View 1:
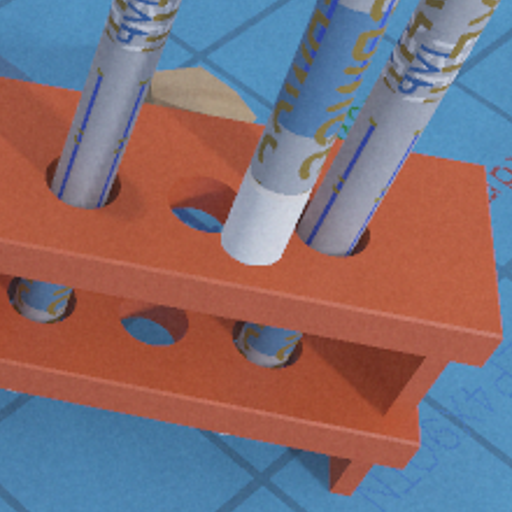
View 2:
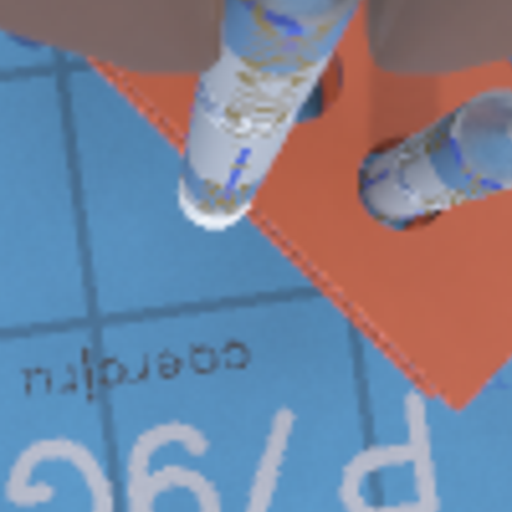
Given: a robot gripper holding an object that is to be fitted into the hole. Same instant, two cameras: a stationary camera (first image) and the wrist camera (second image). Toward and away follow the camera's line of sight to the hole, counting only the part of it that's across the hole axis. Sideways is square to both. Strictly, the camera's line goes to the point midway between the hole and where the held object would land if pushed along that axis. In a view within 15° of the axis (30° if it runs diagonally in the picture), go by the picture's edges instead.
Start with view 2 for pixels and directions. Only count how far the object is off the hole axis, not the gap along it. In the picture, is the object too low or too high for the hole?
It's too low in the picture.

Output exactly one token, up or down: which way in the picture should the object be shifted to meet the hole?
up

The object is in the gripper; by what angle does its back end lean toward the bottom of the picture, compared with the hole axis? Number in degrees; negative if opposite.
-3

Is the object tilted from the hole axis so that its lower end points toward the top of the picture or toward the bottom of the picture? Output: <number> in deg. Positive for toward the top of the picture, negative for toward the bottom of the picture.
-3

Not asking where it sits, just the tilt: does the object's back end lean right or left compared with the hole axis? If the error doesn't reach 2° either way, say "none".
none

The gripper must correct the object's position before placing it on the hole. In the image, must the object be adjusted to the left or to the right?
To the right

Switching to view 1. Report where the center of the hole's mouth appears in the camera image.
(206, 203)

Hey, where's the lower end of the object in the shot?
(249, 249)

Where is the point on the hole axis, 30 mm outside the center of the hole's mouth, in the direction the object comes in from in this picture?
(286, 27)

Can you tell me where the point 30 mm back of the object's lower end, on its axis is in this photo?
(336, 49)

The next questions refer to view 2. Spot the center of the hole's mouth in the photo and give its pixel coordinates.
(296, 75)

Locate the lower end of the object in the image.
(214, 192)

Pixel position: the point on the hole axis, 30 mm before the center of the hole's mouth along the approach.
(314, 43)

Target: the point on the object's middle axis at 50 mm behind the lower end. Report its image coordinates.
(238, 125)

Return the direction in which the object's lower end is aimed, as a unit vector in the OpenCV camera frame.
[-0.05, 0.12, 0.99]

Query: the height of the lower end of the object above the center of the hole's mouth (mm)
9.2 mm

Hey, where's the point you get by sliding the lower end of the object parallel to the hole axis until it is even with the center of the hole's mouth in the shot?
(212, 196)

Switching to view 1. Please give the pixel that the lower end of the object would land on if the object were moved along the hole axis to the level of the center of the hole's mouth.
(224, 296)
